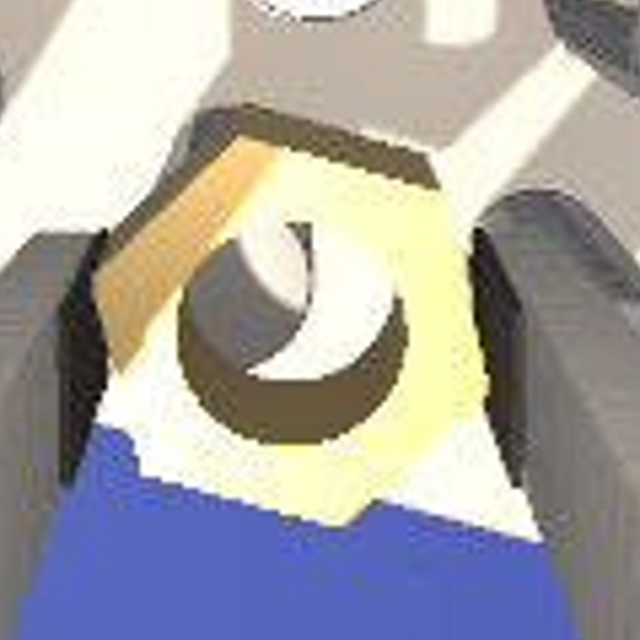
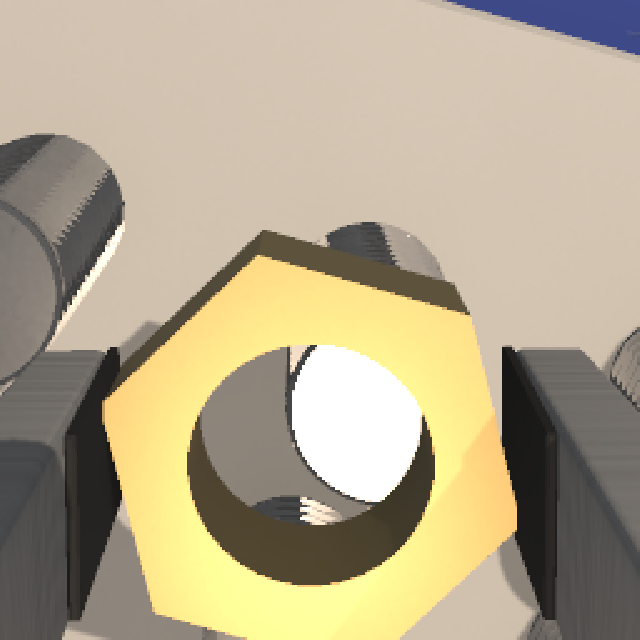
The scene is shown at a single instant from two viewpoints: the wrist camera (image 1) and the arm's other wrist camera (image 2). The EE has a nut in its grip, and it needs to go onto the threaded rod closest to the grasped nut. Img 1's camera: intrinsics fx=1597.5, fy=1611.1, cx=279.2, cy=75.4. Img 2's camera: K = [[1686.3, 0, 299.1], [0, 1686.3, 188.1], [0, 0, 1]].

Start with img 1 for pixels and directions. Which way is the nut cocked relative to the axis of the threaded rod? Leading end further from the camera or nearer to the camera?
nearer
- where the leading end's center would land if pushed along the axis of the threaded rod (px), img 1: (290,278)
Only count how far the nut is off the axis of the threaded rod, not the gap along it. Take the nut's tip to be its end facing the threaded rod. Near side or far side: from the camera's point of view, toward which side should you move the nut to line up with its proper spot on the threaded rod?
Far side
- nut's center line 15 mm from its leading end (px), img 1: (290,328)
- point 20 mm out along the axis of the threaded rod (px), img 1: (208,343)
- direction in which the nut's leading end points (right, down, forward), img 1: [0.00, -0.17, 0.99]
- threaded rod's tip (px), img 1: (218,282)
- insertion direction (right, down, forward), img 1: [0.01, -0.14, 0.99]
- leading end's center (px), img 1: (290,279)
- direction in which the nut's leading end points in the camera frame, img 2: [0.01, -0.10, 0.99]
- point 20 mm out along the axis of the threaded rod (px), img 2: (398,475)
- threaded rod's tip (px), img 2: (387,410)
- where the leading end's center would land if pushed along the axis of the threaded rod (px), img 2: (311,415)
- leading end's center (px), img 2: (311,417)
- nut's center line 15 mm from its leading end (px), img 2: (311,459)
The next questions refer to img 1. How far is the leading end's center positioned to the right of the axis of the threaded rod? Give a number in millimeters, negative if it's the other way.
7
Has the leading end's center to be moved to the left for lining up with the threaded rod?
yes
